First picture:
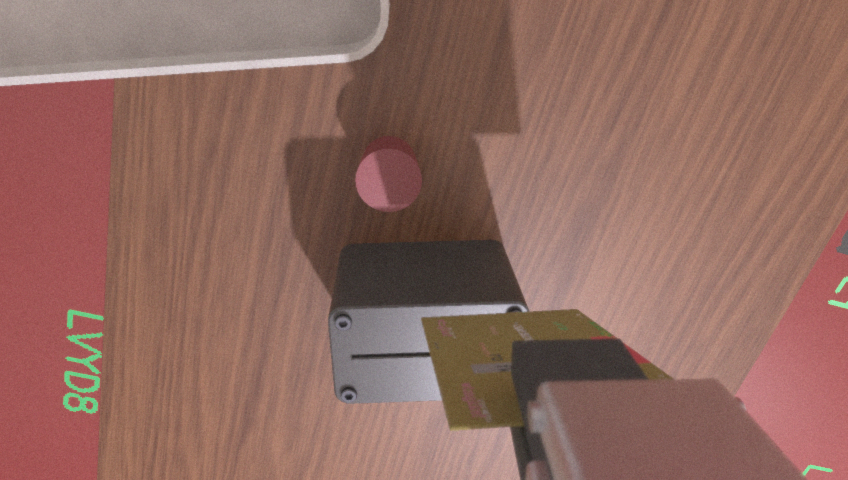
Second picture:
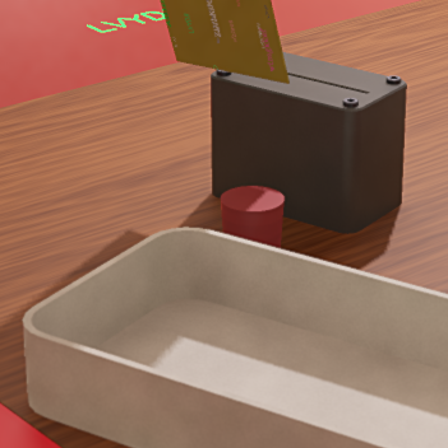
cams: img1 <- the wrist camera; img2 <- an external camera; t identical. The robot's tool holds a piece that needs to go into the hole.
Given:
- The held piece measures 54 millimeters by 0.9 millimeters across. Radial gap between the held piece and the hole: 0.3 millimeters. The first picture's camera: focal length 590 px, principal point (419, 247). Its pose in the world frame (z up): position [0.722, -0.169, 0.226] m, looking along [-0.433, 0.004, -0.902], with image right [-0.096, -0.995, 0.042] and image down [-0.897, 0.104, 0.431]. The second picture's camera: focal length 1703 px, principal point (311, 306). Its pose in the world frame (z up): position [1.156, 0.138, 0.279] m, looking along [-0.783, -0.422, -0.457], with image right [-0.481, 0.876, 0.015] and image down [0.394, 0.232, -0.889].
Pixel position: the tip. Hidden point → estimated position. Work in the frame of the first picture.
(499, 314)

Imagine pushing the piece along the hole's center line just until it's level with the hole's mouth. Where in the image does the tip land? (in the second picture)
(232, 78)

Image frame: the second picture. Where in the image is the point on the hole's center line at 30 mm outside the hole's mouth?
(310, 5)

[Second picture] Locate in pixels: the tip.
(232, 72)

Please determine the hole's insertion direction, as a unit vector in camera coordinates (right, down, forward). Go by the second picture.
[-0.02, 0.89, 0.46]

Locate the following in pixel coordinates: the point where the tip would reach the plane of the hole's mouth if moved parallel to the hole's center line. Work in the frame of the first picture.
(498, 310)

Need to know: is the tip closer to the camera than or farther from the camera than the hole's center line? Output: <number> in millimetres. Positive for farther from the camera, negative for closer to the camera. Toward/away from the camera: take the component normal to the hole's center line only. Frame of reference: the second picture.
-1

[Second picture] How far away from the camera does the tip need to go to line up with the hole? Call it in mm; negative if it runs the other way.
1

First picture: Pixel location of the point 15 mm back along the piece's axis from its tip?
(508, 325)

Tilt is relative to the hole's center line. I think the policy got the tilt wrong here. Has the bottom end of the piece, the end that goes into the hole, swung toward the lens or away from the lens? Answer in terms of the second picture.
away

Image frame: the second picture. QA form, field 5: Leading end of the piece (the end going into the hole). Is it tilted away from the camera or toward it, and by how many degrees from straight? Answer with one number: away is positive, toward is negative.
14°

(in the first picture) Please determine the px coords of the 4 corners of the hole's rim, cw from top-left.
(354, 355), (500, 350), (500, 353), (354, 358)

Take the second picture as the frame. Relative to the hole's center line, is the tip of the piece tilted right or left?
right

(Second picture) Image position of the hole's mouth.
(309, 78)

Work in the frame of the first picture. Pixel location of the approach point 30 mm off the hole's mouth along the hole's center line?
(433, 411)

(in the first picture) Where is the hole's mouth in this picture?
(427, 354)

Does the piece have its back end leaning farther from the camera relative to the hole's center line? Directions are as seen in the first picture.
no

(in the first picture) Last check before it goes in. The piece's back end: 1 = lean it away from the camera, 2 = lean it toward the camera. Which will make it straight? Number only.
1
